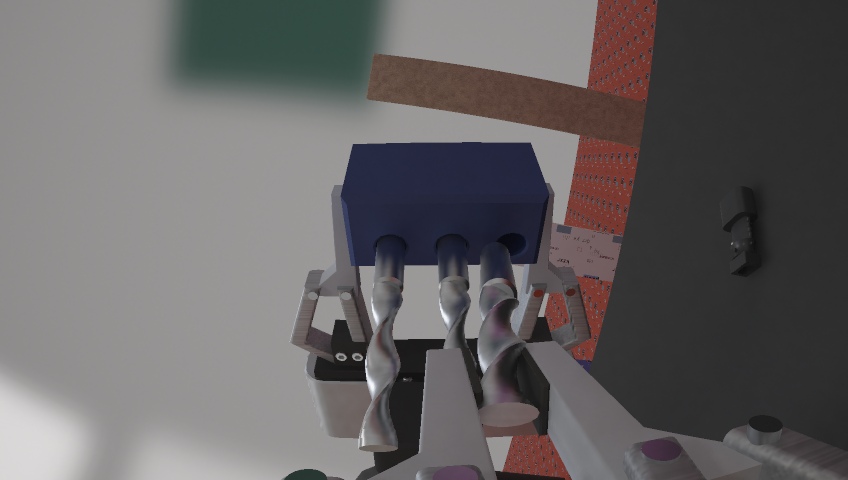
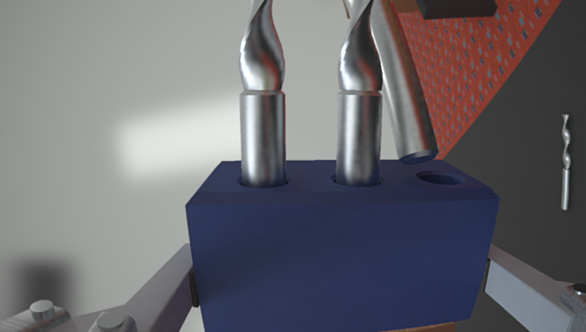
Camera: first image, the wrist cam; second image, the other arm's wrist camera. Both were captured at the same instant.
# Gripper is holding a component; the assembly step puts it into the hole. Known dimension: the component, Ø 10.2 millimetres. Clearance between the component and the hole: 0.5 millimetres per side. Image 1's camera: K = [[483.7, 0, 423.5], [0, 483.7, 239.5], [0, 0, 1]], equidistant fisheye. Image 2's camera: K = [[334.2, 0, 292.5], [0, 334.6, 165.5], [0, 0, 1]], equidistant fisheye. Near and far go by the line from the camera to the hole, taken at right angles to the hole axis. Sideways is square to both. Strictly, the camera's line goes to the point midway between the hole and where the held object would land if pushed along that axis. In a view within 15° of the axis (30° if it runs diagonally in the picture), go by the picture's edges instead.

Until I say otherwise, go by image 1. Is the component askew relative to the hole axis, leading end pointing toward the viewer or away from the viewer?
away
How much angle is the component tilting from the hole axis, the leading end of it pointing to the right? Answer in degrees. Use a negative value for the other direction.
0
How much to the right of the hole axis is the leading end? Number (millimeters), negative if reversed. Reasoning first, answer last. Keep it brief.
Leading end at (495, 255), hole at (511, 246)
Gap along the axis ≈ 4.4 mm
Pushed straight in, it lands at (493, 247)
Its miss has a component of 17.5 px to the left
Scale that way ≈ 2.74 px/mm
Offset = 17.5 / 2.74 = 6.4 mm
Answer: -6.4
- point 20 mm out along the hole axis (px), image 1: (519, 286)
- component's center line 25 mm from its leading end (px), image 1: (496, 275)
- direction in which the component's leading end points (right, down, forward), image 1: [0.12, -0.21, 0.97]
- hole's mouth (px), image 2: (440, 177)
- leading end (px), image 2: (419, 160)
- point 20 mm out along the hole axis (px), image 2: (447, 96)
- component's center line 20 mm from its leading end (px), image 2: (401, 86)
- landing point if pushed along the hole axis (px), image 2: (418, 178)
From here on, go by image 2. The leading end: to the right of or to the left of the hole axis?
left
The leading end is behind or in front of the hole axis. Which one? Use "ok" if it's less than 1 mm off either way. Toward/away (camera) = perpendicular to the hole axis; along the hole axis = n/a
in front
